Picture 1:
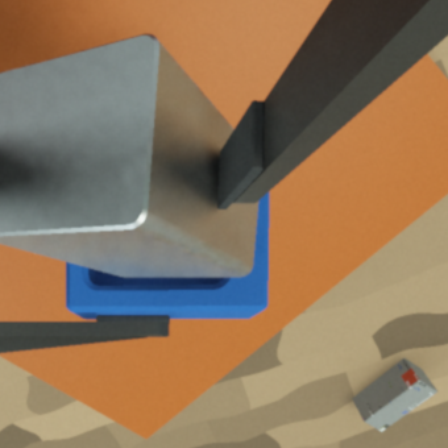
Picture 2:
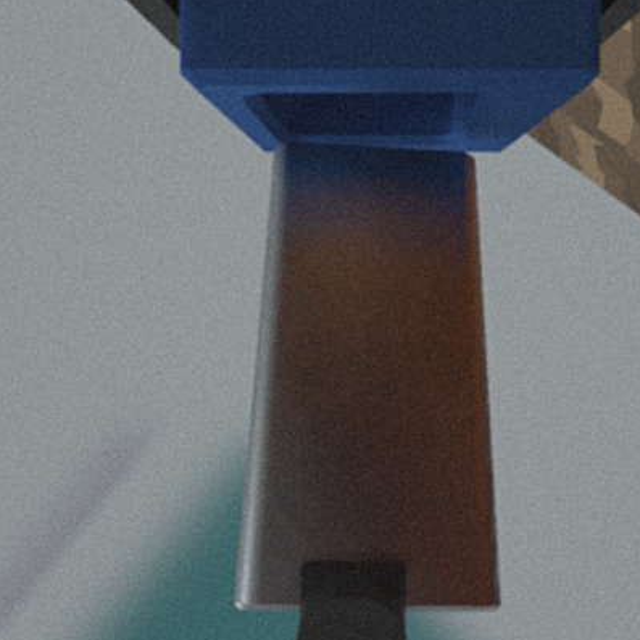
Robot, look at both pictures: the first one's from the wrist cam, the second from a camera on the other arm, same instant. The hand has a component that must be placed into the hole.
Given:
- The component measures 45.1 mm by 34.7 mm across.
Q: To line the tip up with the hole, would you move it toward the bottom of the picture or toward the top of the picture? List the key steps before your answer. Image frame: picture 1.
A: Tip at (184, 220), hole at (155, 231)
Gap along the axis ≈ 14.7 mm
Pushed straight in, it lands at (183, 232)
Its miss has a component of 2.3 px toward the bottom of the picture
Scale that way ≈ 2.99 px/mm
Offset = 2.3 / 2.99 = 0.8 mm
=> Up
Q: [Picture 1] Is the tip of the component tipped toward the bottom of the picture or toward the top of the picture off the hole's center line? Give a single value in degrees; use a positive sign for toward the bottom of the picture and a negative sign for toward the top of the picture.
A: -1
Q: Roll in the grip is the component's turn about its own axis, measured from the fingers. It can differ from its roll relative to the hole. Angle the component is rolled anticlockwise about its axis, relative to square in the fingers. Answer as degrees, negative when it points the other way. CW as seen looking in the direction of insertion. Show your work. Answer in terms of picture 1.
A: Across its tip, its midline runs from (180, 275) to (188, 165)
Square in the fingers, that would run from (183, 275) to (185, 165)
So it's rolled about 4° clockwise
=> -4
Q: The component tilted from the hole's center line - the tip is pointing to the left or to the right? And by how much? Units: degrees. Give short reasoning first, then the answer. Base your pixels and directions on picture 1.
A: Tip at (184, 220)
50 mm back along its center line: (99, 172)
If it were straight, that would be at (191, 158)
The difference has a component of 92.8 px to the left
At about 4.53 px/mm, that's 92.8 / 4.53 = 20.5 mm
Its rear end leans asin(20.5 / 50) = 24° that way, so its tip points to the right
=> 24° right
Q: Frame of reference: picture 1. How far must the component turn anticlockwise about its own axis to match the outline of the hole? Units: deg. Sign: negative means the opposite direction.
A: 4
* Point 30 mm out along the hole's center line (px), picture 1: (153, 204)
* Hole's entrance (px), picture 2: (370, 124)
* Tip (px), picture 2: (367, 207)
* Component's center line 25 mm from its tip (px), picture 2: (365, 328)
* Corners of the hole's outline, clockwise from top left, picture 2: (251, 95), (490, 95), (452, 144), (289, 144)
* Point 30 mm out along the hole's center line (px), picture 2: (370, 287)
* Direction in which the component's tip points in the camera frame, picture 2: [0.01, -0.91, 0.41]
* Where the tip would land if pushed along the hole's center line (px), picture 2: (367, 133)
